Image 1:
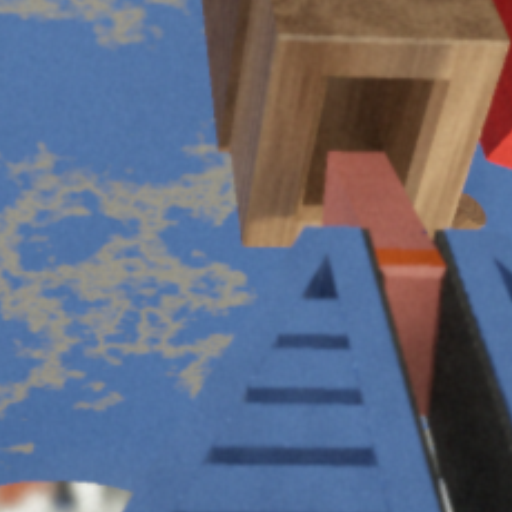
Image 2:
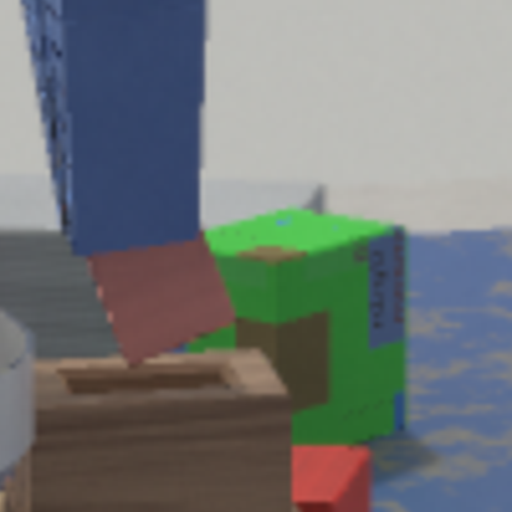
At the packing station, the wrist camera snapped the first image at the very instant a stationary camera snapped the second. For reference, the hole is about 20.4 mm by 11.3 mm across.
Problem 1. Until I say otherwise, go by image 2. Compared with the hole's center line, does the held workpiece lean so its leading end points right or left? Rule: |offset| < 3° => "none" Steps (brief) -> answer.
Leading end at (181, 340)
10 mm back along its center line: (153, 269)
If it were straight, that would be at (180, 263)
The difference has a component of 27.1 px left
At about 7.79 px/mm, that's 27.1 / 7.79 = 3.5 mm
Its rear end leans asin(3.5 / 10) = 20° that way, so its leading end points right
Answer: right

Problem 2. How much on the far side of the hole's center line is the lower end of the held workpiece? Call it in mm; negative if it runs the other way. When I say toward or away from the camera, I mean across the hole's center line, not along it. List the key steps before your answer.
Image 2: leading end at (181, 340), hole at (149, 377)
Image 1: leading end at (348, 214), hole at (367, 153)
Let g be the gap along the axis, d the offset away from image 2's camera, and s the offset to the right in image 2
s ≈ 4.1 mm
In image 2 it looks 4.5 mm out along the axis: 0.97 g + 0.24 d = 4.5
In image 1 it looks -3.5 mm across the axis (right is positive): 0.89 d - 0.46 s = -3.5
Solving: g = 5.1 mm, d = -1.8 mm
Answer: -1.8

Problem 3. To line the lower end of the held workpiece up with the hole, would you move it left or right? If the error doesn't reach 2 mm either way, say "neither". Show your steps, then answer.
Leading end at (181, 340), hole at (149, 377)
Gap along the axis ≈ 5.1 mm
Pushed straight in, it lands at (181, 380)
Its miss has a component of 32.0 px right
Scale that way ≈ 7.77 px/mm
Offset = 32.0 / 7.77 = 4.1 mm
Answer: left

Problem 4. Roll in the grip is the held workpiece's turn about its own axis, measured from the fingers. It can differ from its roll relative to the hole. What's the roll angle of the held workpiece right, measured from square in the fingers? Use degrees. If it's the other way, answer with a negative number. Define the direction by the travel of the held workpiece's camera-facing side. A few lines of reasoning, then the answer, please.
Across its leading end, its midline runs from (131, 362) to (230, 319)
Square in the fingers, that would run from (131, 362) to (230, 319)
So it's rolled about 0°
Answer: 0

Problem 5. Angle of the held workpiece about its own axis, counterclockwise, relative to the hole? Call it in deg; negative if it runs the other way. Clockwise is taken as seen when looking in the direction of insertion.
0
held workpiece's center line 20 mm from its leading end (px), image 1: (398, 331)
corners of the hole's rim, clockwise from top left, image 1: (330, 84), (437, 87), (401, 216), (303, 214)
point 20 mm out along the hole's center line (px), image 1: (408, 316)
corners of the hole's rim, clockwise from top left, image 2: (65, 370), (220, 362), (234, 383), (75, 392)
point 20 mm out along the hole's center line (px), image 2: (148, 222)
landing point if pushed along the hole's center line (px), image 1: (340, 176)
